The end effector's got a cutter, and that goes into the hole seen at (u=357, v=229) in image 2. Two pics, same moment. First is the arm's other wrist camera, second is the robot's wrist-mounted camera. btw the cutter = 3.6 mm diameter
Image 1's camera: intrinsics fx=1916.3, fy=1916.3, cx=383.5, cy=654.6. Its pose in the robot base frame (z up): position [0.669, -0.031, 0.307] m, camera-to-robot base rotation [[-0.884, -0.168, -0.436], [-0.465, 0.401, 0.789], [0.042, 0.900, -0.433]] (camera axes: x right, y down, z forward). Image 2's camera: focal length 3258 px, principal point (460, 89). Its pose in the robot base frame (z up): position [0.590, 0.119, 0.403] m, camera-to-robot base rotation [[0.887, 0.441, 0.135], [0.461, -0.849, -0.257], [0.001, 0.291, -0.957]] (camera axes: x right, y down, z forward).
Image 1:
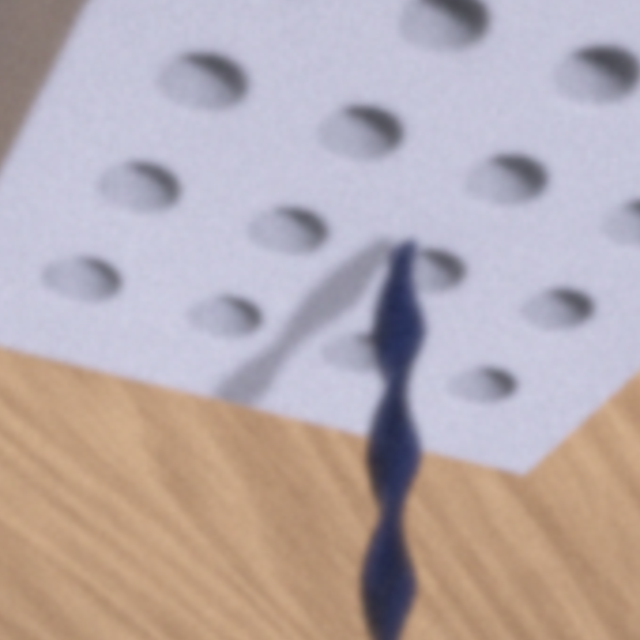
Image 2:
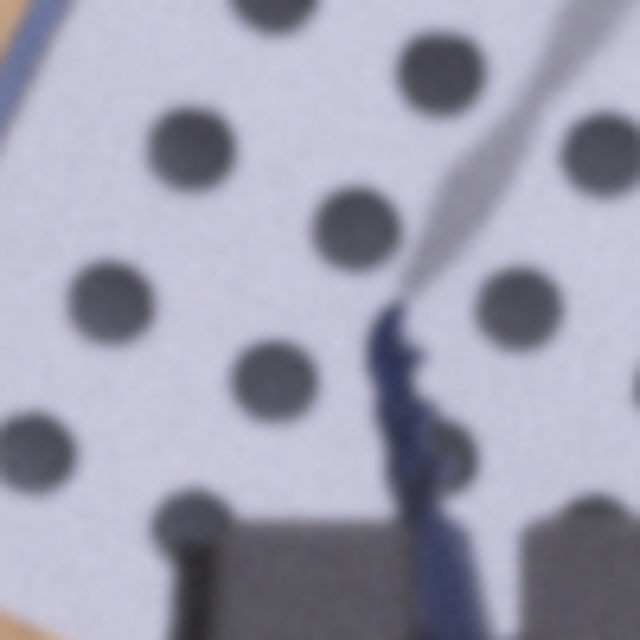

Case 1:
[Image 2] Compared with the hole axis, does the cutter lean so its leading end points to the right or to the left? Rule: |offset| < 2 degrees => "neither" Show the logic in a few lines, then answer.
Leading end at (390, 326)
30 mm back along its center line: (427, 511)
If it were straight, that would be at (377, 549)
The difference has a component of 46.7 px to the right
At about 20.64 px/mm, that's 46.7 / 20.64 = 2.3 mm
Its tail end leans asin(2.3 / 30) = 4° that way, so its leading end points to the left
=> left
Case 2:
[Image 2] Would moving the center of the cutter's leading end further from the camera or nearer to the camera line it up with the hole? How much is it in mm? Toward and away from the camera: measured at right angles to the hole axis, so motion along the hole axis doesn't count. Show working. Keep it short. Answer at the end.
Image 2: leading end at (390, 326), hole at (357, 229)
Image 1: leading end at (402, 253), hole at (427, 274)
Let g be the gap along the axis, d the offset away from image 2's camera, and s the offset to the right in image 2
s ≈ 2.3 mm
In image 2 it looks 5.4 mm out along the axis: 0.33 g + 0.94 d - 0.02 s = 5.4
In image 1 it looks -1.5 mm out along the axis: 0.8 g - 0.59 d - 0.08 s = -1.5
Solving: g = 2.1 mm, d = 5.1 mm
=> 5.1 mm nearer
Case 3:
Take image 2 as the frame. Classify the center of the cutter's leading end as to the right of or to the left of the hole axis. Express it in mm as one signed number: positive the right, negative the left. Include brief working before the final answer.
Leading end at (390, 326), hole at (357, 229)
Gap along the axis ≈ 2.1 mm
Pushed straight in, it lands at (390, 313)
Its miss has a component of 39.1 px to the right
Scale that way ≈ 17.34 px/mm
Offset = 39.1 / 17.34 = 2.3 mm
=> 2.3
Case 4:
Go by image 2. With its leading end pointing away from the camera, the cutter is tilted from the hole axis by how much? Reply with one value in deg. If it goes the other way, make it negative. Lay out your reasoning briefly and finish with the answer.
Leading end at (390, 326)
30 mm back along its center line: (427, 511)
If it were straight, that would be at (377, 549)
The difference has a component of 39.9 px nearer to the camera
At about 18.94 px/mm, that's 39.9 / 18.94 = 2.1 mm
Its tail end leans asin(2.1 / 30) = 4° that way, so its leading end points further from the camera
=> 4
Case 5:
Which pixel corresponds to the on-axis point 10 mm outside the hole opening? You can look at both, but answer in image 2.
(352, 290)
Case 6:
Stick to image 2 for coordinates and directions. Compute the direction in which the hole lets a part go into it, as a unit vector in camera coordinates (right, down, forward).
[0.00, -0.29, 0.96]
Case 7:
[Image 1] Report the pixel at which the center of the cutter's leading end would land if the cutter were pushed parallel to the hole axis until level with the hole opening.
(401, 227)
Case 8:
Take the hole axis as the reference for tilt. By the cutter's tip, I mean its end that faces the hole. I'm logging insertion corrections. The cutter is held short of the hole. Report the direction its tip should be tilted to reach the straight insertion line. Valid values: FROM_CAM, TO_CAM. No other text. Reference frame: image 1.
FROM_CAM
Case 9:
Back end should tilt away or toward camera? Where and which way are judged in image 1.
toward
